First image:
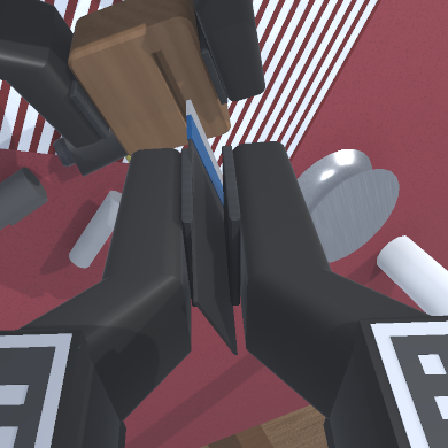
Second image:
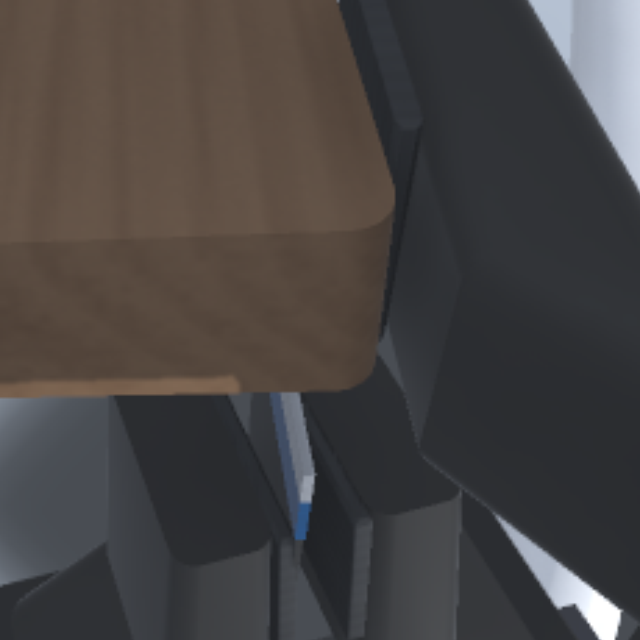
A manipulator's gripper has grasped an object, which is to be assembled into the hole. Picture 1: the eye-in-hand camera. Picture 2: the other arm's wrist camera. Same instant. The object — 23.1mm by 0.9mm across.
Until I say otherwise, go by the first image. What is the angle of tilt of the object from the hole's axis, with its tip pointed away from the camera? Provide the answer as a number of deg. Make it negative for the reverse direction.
-1.5

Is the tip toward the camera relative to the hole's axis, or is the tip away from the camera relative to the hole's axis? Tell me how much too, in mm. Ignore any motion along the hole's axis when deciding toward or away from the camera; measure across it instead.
Toward, 2.3 mm

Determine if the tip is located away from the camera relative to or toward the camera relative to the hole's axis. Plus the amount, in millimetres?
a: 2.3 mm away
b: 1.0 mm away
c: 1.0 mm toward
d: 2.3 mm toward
d

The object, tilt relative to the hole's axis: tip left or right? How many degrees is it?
Right, 1.5°

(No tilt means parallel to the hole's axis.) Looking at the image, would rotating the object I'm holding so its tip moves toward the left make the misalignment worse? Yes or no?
No

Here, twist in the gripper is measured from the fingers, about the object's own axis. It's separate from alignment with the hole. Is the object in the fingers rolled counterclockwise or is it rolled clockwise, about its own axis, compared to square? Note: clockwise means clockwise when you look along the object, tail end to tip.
Counterclockwise
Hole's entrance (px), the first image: (175, 93)
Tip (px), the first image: (205, 140)
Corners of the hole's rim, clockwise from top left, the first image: (151, 54), (160, 51), (196, 127), (188, 129)
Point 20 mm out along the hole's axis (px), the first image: (178, 155)
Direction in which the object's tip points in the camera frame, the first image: [0.00, -0.77, 0.63]
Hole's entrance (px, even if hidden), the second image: (212, 199)
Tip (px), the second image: (285, 350)
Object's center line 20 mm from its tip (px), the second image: (272, 474)
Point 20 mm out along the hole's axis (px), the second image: (214, 356)
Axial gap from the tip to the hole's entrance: 18.5 mm
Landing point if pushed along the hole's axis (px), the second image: (292, 202)
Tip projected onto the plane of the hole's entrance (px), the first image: (199, 83)

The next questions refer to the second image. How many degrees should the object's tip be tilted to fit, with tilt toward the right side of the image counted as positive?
-2.0°
